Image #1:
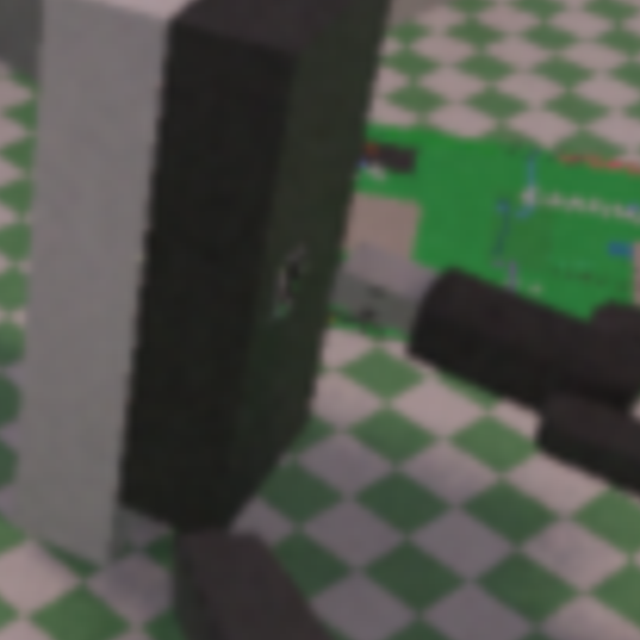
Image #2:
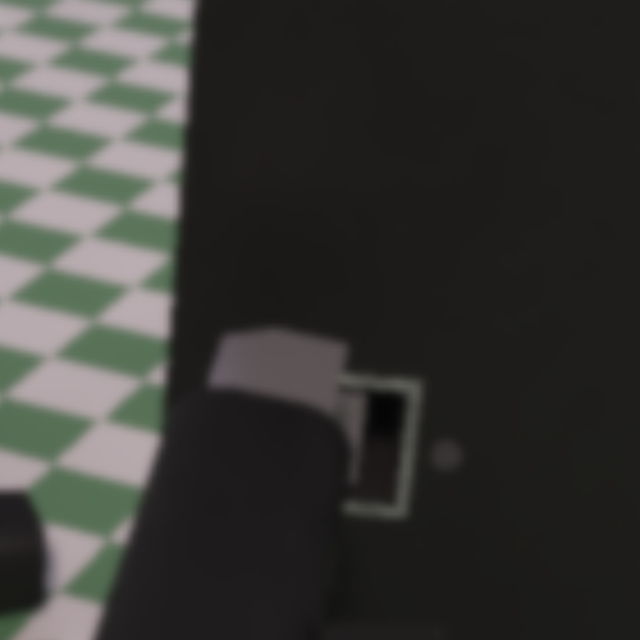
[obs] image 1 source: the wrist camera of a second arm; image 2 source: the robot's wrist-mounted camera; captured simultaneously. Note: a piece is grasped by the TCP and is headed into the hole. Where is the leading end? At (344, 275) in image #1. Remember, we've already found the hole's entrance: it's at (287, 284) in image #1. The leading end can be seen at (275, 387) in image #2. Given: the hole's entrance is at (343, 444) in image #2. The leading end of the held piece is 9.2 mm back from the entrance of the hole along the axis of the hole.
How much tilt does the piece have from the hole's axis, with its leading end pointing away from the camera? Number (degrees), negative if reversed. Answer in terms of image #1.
+2
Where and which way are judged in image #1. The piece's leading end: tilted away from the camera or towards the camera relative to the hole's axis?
Away
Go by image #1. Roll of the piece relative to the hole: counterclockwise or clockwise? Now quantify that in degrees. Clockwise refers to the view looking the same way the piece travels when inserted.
6° clockwise
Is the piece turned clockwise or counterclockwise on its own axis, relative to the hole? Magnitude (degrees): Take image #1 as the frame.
6° clockwise
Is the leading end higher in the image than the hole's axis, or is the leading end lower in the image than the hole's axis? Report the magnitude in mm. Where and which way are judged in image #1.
4 mm higher
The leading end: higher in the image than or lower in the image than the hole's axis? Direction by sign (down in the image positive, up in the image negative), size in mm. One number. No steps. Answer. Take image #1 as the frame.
-4
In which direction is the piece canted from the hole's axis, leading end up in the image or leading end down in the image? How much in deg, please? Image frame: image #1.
5° up
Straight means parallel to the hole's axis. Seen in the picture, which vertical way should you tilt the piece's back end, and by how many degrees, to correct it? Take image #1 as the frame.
Up, 5°
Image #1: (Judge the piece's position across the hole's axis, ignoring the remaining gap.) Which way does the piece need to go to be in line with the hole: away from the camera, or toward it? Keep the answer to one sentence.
It needs to go away from the camera.
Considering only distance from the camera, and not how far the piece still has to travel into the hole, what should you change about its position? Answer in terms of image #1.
Move it farther from the camera
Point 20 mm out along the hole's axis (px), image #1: (423, 330)
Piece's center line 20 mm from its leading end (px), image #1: (484, 334)
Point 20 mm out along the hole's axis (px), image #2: (340, 601)
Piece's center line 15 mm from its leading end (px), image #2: (243, 514)
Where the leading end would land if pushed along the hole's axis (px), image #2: (280, 325)
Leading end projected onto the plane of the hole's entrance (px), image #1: (281, 254)
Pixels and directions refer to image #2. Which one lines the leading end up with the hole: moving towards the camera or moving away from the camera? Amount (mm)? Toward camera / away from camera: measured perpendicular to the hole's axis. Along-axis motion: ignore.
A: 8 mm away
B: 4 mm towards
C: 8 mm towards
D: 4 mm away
A
